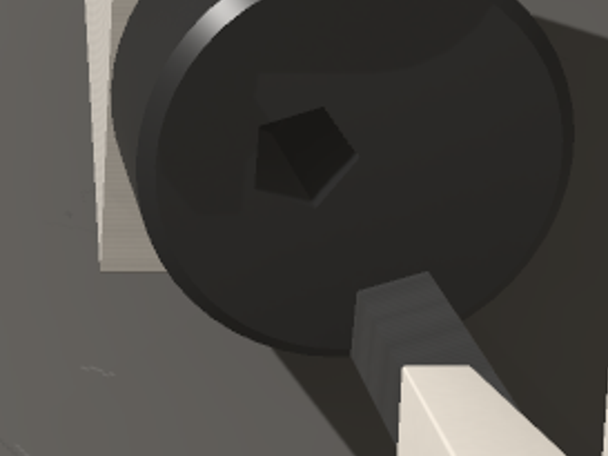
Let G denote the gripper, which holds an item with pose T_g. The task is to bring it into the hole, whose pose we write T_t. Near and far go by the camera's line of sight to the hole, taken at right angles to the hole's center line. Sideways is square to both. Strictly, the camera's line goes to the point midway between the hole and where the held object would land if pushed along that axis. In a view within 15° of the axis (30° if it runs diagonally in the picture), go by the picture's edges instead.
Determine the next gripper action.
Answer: It's lined up and straight, so guide it straight in.
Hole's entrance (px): [302, 157]
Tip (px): [403, 324]
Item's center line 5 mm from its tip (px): [418, 350]
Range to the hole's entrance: 20.0 cm
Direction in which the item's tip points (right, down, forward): [0.01, -0.36, 0.93]
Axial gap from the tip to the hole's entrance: 42.3 mm
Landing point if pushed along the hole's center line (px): [300, 157]
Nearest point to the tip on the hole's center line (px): [405, 323]
